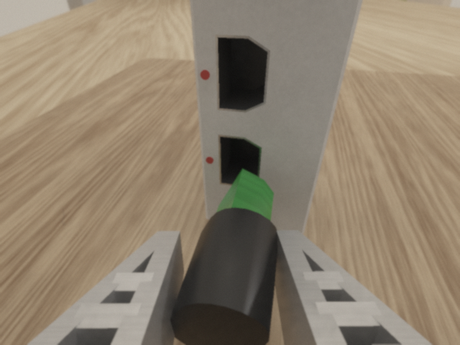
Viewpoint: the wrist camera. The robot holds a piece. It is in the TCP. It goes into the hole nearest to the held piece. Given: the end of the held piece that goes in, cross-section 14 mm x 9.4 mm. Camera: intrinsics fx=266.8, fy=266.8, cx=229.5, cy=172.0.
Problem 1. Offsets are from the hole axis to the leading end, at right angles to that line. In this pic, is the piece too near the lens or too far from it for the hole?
Too far
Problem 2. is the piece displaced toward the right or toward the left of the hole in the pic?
toward the right
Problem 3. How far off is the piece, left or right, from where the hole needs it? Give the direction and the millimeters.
4 mm right
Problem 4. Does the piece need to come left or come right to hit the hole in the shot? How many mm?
Left, 4 mm
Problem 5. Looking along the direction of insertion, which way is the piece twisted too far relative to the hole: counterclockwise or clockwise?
clockwise
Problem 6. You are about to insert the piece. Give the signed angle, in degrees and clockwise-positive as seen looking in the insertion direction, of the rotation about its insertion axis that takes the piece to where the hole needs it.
-25°
